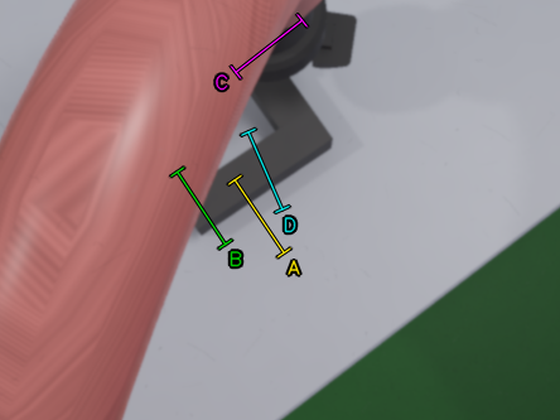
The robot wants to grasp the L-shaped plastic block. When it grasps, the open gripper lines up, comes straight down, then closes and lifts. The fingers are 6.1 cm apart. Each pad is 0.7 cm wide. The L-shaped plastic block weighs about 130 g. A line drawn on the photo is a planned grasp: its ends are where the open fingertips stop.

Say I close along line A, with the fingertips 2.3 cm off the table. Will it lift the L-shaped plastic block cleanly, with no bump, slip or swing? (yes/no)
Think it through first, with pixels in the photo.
Open fingertips: [234, 180] and [284, 252]
Way in: a finger hits the L-shaped plastic block at [236, 172].
Answer: no
